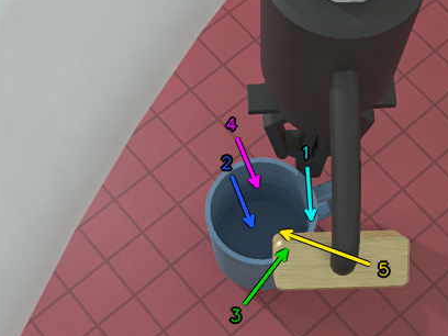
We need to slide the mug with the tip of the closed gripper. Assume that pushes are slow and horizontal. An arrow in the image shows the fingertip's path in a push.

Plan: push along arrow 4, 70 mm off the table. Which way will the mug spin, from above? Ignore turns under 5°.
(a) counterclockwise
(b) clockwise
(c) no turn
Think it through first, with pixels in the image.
The push goes from [237, 138] to [257, 186].
In the image, it goes mostly down.
The center of mass is at [268, 227]. Projected to the push's height, it's at [269, 213].
The push's line passes through the center of mass.
Pushing down, through the center of mass, slides it with almost no turn.
Answer: c
